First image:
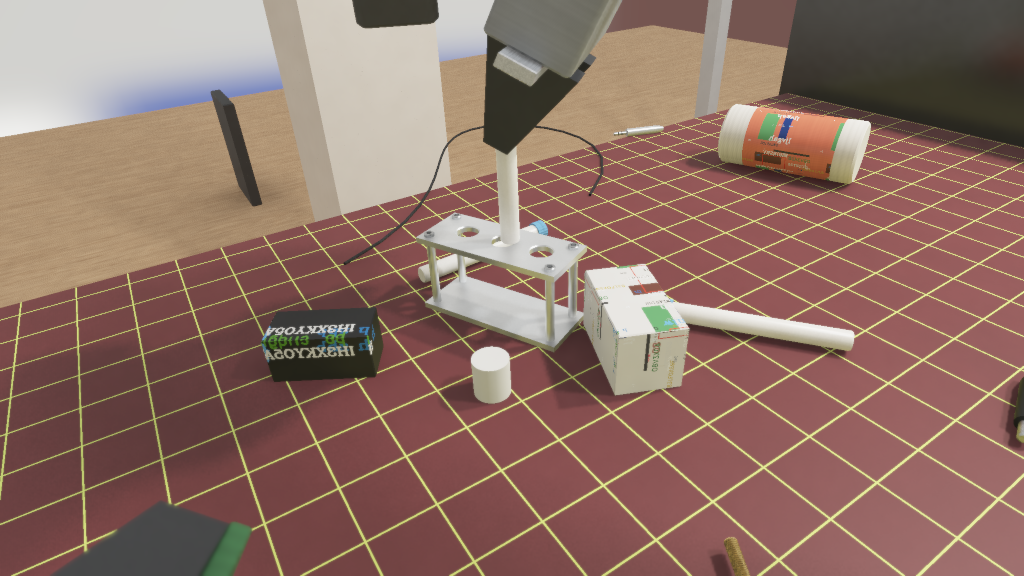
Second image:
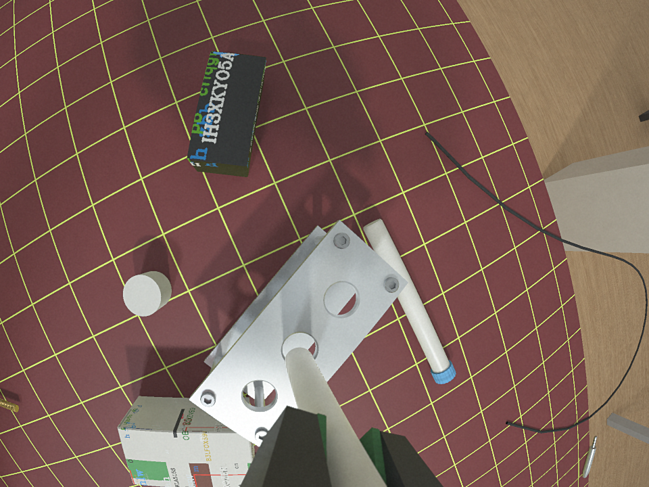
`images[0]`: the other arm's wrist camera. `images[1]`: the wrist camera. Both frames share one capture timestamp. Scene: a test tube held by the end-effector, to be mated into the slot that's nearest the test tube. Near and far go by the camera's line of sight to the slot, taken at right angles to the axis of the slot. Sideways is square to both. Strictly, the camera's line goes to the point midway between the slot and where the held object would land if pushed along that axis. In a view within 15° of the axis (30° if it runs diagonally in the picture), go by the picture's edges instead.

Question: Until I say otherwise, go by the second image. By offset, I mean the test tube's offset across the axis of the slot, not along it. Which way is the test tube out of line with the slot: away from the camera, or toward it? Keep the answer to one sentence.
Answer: It is out of line away from the camera.
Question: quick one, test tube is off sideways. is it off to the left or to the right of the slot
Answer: to the left
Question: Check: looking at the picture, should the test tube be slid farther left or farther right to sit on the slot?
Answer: Farther right
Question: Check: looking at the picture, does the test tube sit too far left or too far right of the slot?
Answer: Too far left
